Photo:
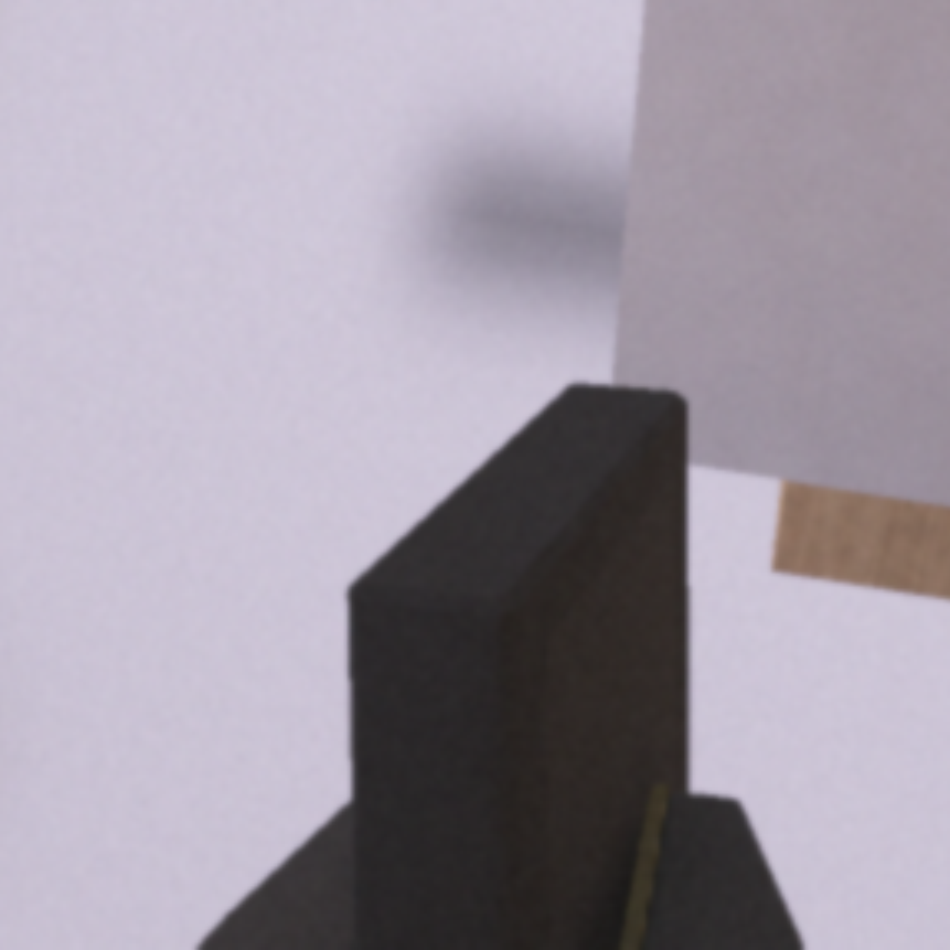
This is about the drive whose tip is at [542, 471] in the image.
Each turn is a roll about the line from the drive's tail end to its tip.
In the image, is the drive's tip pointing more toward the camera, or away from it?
toward
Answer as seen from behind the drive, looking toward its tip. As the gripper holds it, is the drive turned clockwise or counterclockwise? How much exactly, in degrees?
counterclockwise, 11°
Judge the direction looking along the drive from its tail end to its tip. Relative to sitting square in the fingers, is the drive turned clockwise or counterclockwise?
counterclockwise
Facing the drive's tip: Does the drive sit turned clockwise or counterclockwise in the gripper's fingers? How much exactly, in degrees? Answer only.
clockwise, 11°
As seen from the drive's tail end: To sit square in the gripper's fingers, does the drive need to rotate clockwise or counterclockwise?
clockwise
